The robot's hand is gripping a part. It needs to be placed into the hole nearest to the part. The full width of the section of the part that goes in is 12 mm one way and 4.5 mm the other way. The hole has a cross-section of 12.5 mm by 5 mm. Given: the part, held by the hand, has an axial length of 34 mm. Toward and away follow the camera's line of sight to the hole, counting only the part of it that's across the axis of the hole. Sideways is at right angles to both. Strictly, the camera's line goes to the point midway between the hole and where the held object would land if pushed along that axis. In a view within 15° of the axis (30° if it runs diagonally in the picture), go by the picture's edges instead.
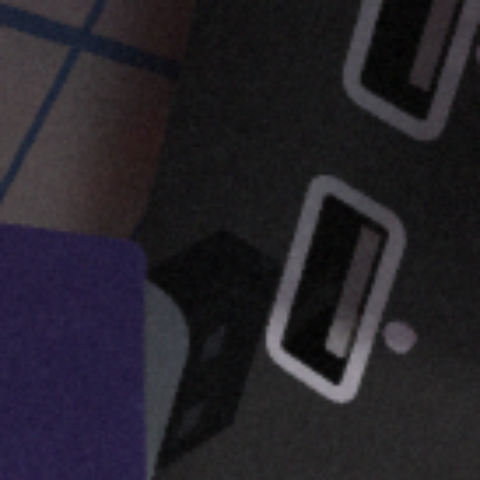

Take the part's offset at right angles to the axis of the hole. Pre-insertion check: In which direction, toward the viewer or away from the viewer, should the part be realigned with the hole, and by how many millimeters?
Away from the viewer, 1.4 mm
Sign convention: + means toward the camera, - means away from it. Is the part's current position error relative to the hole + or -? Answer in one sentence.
The error is +.
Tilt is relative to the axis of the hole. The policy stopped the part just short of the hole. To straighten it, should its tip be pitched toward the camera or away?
Its tip should be pitched toward the camera.
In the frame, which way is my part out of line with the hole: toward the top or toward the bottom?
top
